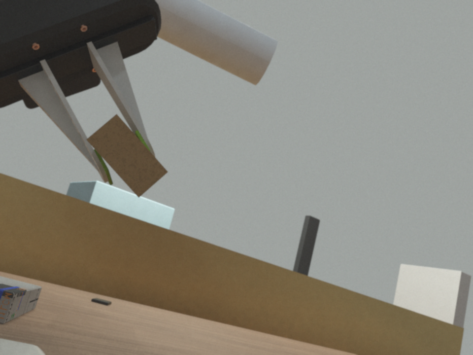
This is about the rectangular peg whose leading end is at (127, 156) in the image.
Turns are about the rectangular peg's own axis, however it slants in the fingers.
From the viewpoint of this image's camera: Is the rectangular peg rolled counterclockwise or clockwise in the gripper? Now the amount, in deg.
counterclockwise, 16 deg
